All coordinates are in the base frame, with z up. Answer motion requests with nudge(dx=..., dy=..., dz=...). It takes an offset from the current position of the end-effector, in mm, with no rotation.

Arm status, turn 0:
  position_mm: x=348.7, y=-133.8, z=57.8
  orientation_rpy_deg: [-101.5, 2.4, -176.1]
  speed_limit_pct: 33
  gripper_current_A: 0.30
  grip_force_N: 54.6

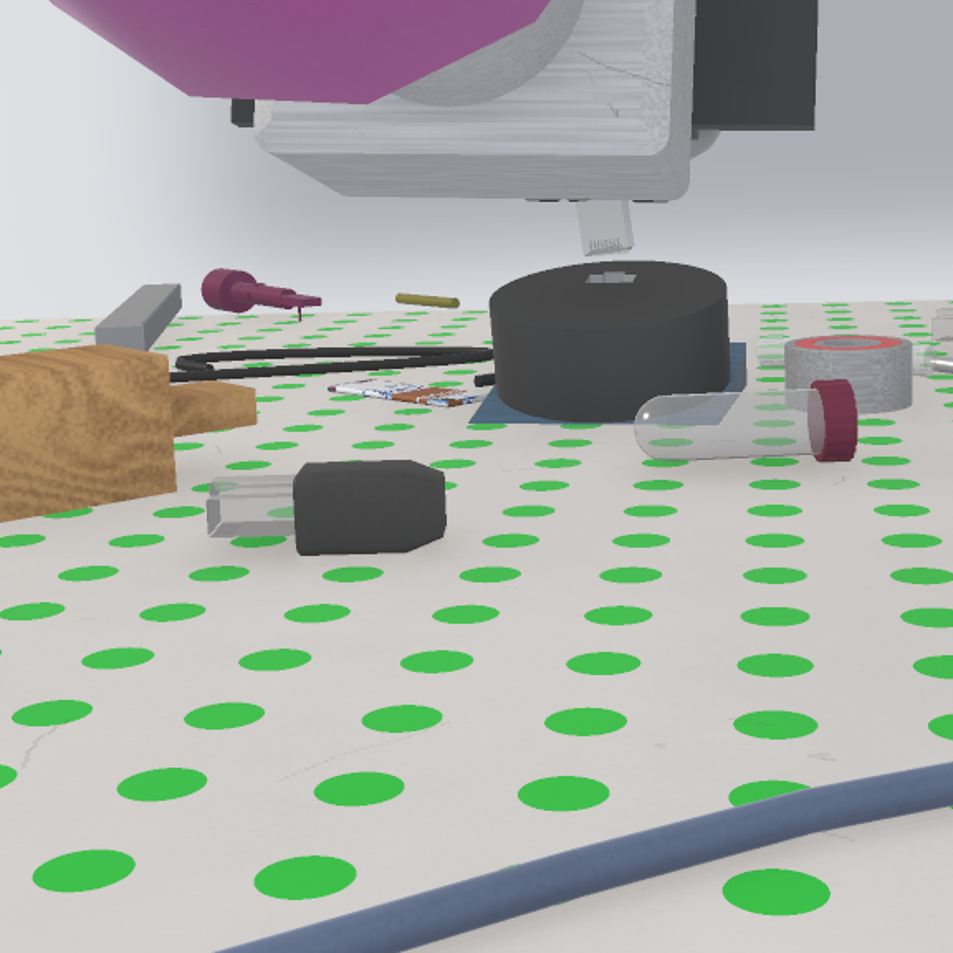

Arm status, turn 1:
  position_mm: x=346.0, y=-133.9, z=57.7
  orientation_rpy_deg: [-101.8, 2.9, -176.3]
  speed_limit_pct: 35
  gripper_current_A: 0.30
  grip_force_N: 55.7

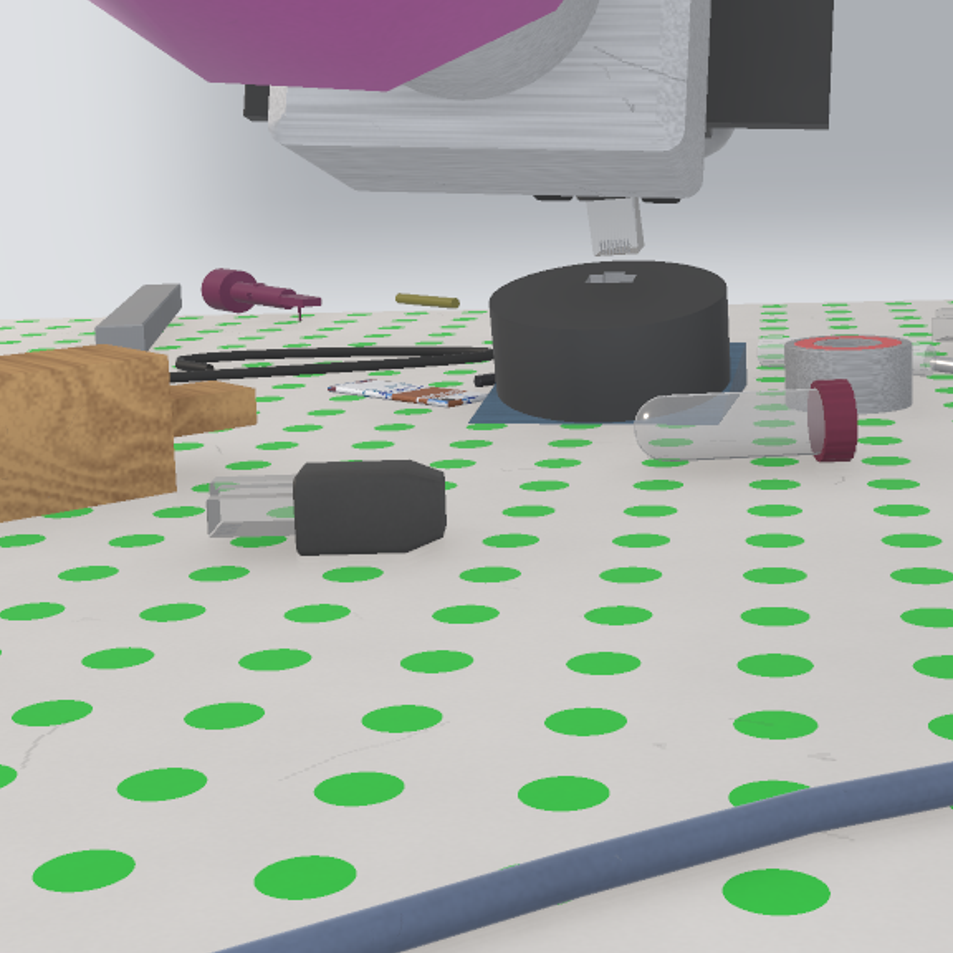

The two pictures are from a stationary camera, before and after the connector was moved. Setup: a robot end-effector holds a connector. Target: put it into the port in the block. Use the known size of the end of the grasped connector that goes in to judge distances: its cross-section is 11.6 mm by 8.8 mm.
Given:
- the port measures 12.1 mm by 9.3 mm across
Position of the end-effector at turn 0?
x=348.7, y=-133.8, z=57.8
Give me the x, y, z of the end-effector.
x=346.0, y=-133.9, z=57.7
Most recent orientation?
[-101.8, 2.9, -176.3]
